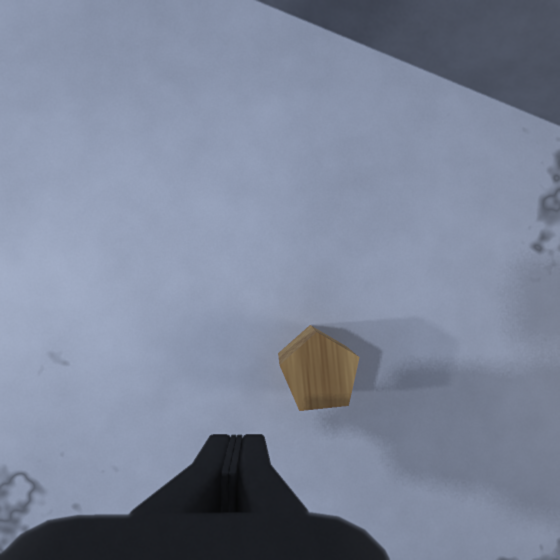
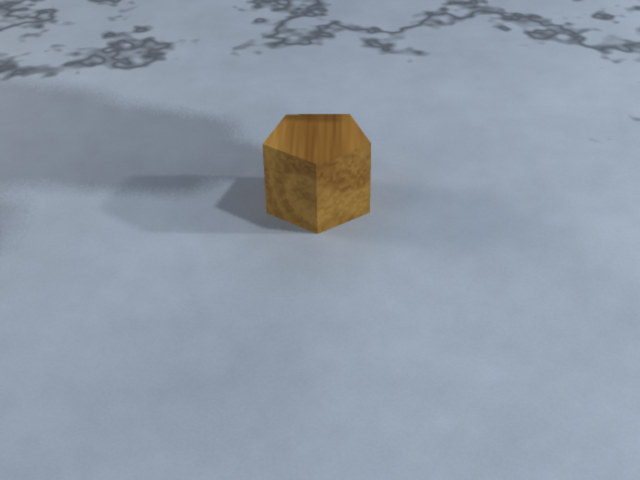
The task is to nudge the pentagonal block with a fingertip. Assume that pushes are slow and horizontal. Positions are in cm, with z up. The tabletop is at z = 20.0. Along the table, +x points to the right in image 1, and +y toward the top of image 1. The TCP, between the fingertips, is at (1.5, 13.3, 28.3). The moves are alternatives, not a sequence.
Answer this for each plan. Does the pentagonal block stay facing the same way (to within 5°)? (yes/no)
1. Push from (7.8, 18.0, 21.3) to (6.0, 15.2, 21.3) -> no
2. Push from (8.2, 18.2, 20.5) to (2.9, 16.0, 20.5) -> no
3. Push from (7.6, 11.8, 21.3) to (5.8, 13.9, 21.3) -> yes
